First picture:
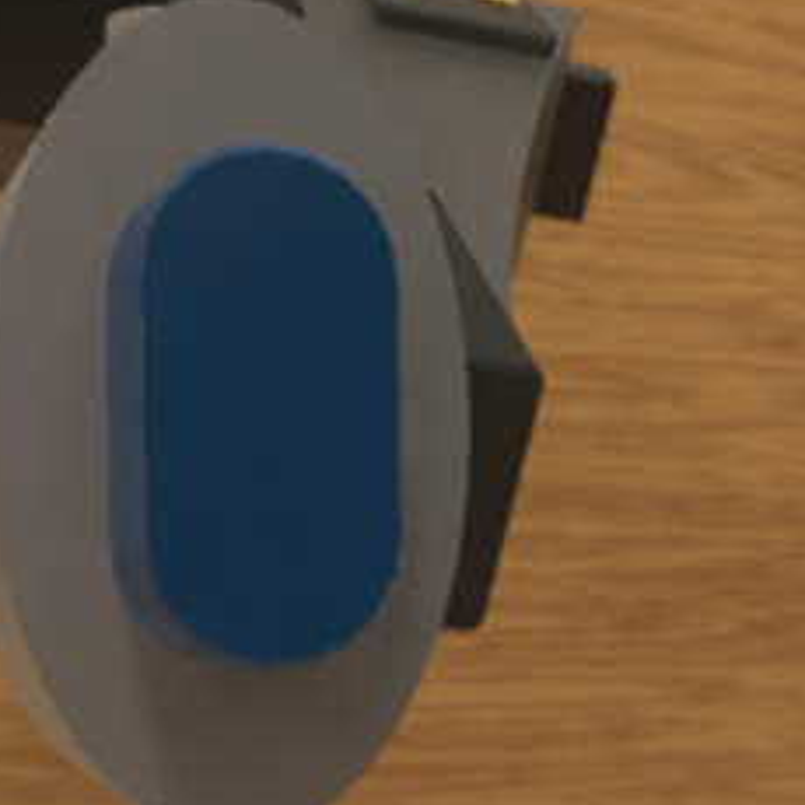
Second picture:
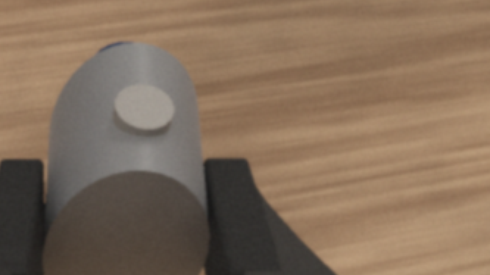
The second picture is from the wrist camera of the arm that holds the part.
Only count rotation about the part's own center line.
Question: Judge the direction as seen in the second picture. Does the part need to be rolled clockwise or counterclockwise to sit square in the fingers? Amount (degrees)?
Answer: counterclockwise, 7°
